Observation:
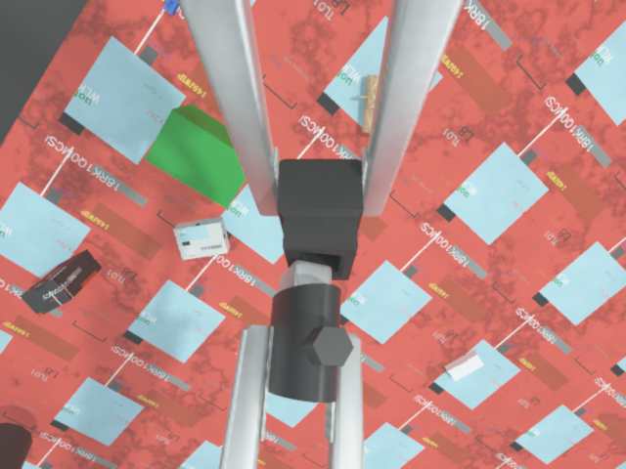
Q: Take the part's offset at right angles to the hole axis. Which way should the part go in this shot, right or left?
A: It should go right.
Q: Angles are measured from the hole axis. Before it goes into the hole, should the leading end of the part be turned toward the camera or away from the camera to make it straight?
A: away
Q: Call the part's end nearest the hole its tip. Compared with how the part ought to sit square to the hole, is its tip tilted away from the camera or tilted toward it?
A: Toward it
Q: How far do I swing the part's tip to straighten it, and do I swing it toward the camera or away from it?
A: 3°, away from the camera
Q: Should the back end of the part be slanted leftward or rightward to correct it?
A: It should be slanted rightward.
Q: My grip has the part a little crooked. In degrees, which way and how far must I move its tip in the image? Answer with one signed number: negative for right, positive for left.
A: 3°
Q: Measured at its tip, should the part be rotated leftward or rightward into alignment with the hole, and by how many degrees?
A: Leftward, 3°
